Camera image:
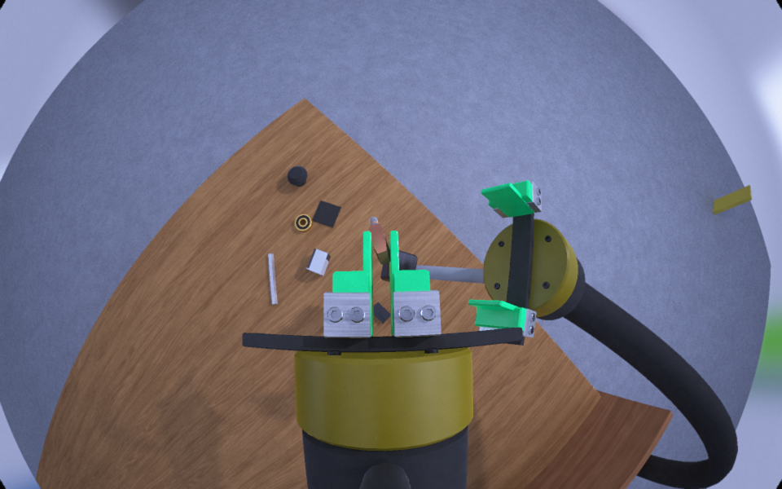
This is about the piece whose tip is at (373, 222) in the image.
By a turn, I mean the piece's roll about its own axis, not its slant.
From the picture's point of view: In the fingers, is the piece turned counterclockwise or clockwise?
Counterclockwise
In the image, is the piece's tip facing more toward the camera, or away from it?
Away
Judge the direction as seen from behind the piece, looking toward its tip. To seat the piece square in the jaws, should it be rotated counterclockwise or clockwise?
Clockwise
